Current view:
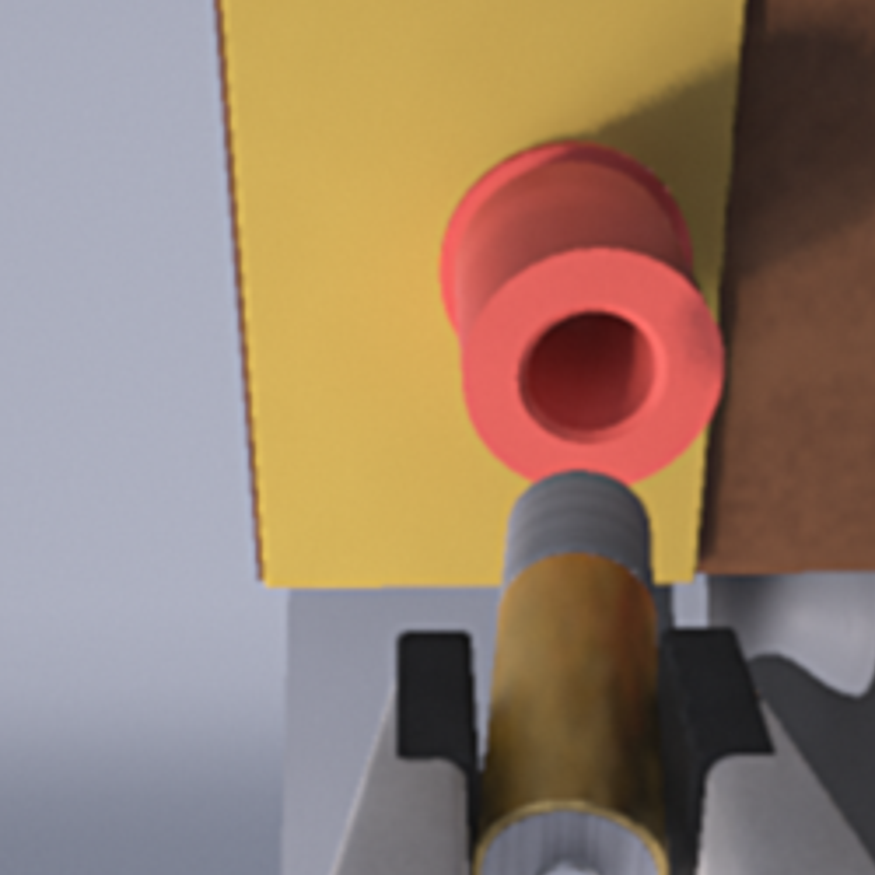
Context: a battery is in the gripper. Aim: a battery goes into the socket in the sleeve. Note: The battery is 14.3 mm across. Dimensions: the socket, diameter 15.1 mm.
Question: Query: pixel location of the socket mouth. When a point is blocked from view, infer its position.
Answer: (592, 375)
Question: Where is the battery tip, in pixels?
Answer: (579, 530)
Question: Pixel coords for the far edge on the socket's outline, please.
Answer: (604, 433)
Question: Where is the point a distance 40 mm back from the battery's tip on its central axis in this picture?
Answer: (571, 790)
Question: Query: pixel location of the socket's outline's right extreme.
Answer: (656, 360)
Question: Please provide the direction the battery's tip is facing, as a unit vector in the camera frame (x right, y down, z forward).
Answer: [0.11, -0.55, 0.83]
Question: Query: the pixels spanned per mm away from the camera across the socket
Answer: 8.1
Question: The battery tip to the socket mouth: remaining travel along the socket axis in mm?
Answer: 30.3 mm
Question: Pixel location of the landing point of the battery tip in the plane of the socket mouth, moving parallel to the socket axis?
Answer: (555, 407)
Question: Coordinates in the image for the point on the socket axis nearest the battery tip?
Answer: (622, 494)
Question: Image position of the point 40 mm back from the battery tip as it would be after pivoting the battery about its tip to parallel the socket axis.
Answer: (626, 773)
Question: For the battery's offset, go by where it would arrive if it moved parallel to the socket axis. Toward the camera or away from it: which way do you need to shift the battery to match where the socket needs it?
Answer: Toward
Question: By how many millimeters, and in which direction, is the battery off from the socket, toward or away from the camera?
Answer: 2.8 mm away from the camera
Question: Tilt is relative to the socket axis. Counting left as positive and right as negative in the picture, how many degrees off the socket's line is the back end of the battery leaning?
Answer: 6°
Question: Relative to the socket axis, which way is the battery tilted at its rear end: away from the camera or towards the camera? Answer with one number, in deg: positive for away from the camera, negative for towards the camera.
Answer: 1
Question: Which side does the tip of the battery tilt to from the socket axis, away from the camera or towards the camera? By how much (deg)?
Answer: towards, 1°
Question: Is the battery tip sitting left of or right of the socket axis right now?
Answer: left
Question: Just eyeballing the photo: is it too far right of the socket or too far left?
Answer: It's too far left.
